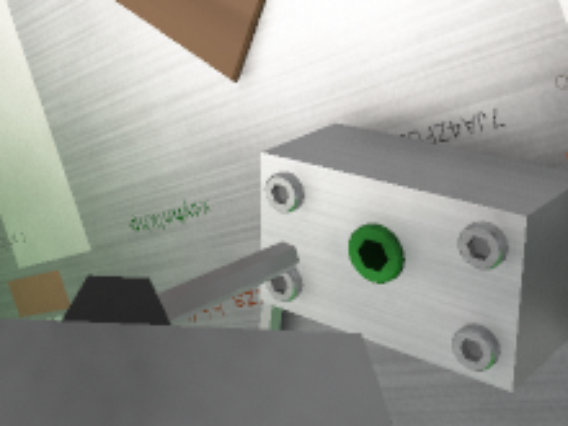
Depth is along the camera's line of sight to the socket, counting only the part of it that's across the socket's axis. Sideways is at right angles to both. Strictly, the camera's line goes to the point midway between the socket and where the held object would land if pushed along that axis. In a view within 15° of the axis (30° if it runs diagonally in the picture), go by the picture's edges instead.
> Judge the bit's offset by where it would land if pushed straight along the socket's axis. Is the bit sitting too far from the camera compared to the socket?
Yes
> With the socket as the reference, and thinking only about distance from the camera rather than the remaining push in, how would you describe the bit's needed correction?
Closer to the camera
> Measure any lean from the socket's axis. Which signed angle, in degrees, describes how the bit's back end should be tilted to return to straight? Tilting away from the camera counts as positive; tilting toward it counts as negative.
+2°
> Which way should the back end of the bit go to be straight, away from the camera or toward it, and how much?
Away from the camera, 2 degrees.
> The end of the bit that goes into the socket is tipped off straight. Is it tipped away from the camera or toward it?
away
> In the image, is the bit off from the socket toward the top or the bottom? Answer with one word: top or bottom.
top
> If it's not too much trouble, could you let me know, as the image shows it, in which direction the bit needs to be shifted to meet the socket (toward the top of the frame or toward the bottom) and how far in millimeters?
Toward the bottom of the frame, 6.1 mm
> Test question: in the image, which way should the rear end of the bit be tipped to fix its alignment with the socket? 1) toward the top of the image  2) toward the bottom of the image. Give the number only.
2
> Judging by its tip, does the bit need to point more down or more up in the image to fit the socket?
up
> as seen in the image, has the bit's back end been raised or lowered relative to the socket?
it's been raised.
